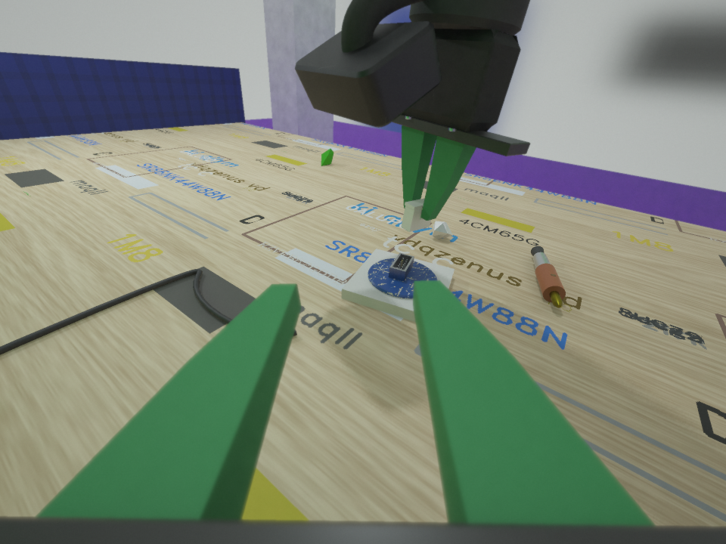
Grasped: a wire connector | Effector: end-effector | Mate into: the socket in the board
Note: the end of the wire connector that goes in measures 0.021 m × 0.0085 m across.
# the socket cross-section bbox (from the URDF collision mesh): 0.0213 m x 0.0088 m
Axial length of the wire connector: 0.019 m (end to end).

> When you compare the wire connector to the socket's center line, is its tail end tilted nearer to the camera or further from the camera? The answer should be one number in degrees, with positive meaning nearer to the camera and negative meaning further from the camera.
1

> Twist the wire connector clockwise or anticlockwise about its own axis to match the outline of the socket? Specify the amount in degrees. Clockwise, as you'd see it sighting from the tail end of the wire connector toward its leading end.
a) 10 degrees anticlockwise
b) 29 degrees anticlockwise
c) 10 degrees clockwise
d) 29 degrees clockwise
b

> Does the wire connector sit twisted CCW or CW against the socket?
It sits twisted 29° CW.

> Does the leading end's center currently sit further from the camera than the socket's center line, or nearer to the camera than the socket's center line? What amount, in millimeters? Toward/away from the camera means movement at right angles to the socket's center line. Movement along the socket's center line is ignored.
Further, 12 mm

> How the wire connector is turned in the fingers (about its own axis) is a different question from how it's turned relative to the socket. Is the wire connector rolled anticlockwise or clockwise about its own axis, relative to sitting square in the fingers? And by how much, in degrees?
0 degrees

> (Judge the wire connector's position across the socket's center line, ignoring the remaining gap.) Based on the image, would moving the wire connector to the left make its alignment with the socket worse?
No

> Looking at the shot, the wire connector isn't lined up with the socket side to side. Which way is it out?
Right

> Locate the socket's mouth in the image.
(402, 261)

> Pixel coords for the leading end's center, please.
(415, 227)

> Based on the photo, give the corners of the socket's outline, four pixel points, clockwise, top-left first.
(401, 253), (412, 256), (404, 270), (392, 266)

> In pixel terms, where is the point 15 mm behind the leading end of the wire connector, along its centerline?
(419, 207)

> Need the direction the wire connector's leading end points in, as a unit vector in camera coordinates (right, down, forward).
[-0.12, 0.83, 0.55]

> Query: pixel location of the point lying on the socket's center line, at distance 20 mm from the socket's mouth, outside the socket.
(406, 236)

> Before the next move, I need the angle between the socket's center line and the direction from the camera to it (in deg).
60 degrees

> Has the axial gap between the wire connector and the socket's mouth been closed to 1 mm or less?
No

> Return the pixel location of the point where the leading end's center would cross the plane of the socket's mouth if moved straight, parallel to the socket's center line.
(410, 254)

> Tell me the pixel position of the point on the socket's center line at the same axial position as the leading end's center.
(407, 233)
